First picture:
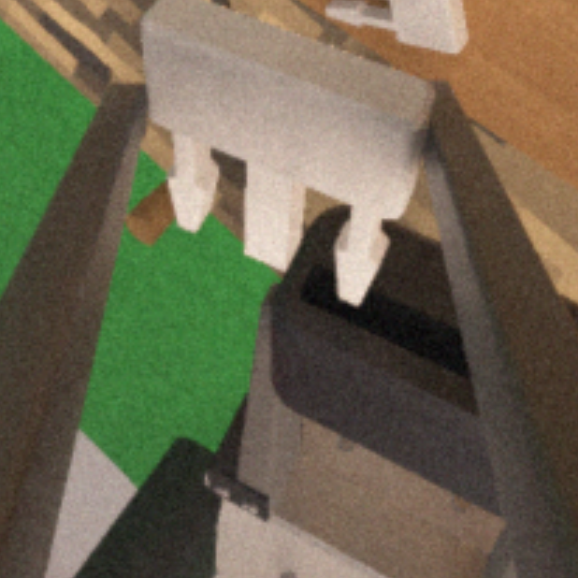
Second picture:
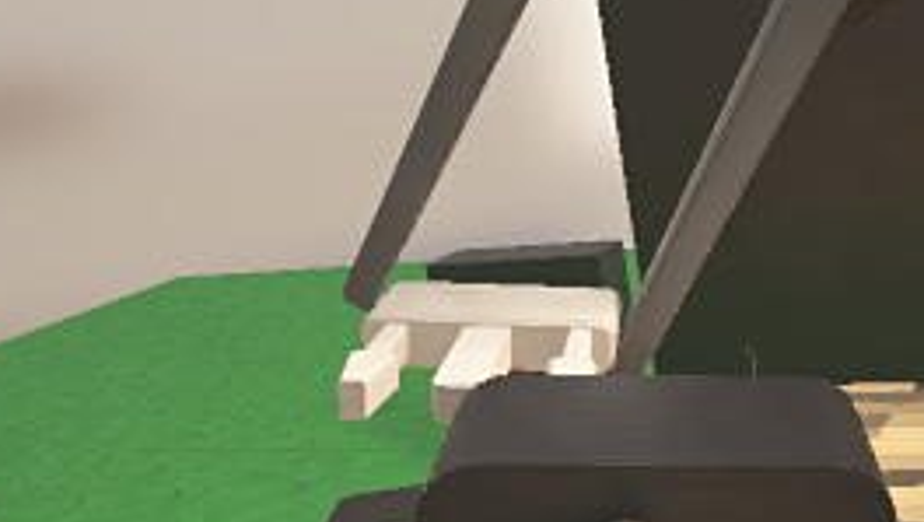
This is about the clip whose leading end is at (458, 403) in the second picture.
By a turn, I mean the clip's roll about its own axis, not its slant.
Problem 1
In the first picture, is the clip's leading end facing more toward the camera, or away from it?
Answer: away
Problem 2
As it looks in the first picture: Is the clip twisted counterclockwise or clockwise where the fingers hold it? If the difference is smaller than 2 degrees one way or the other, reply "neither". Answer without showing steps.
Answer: clockwise
